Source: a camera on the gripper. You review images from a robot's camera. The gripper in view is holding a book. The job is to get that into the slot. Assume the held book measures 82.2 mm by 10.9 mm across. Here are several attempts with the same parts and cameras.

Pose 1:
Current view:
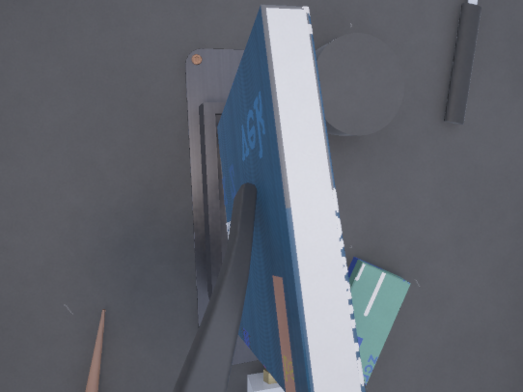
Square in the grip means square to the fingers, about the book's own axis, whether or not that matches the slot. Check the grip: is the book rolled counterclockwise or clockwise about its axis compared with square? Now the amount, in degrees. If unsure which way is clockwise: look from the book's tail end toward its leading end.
counterclockwise, 22°
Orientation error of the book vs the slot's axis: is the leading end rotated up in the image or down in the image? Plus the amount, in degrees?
down, 16°
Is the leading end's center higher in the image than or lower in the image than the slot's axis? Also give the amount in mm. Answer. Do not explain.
lower, 3.1 mm
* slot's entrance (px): (235, 209)

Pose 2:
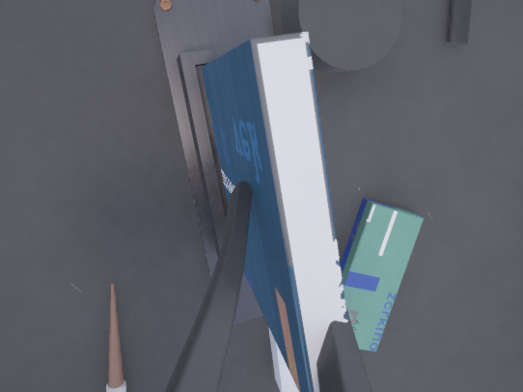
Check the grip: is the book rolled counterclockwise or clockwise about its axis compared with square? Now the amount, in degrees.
counterclockwise, 31°
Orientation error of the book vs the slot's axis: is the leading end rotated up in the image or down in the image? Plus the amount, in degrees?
0°
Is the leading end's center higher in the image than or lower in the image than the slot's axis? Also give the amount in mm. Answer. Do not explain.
higher, 0.1 mm
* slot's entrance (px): (232, 167)

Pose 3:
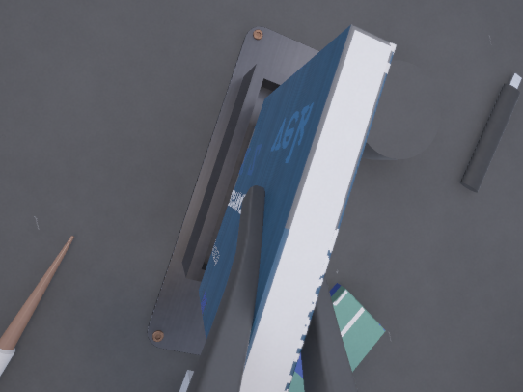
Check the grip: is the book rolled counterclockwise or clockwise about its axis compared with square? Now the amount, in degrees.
0°
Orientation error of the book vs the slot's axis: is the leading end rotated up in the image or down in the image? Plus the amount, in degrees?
down, 1°
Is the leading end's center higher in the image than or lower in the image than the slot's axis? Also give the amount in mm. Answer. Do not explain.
lower, 8.0 mm
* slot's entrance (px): (248, 176)

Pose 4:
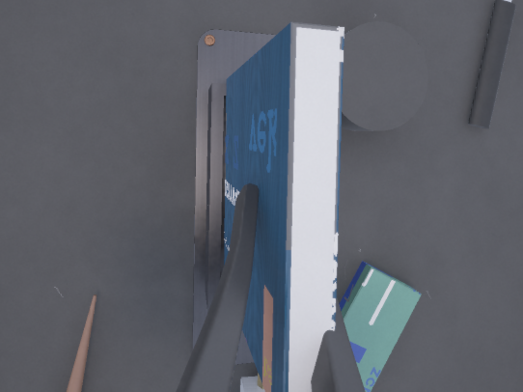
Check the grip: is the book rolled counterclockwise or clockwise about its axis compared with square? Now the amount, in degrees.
counterclockwise, 19°
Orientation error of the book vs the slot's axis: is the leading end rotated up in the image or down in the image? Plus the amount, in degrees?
0°
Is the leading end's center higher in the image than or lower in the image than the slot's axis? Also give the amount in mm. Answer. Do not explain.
higher, 7.7 mm
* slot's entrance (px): (238, 199)
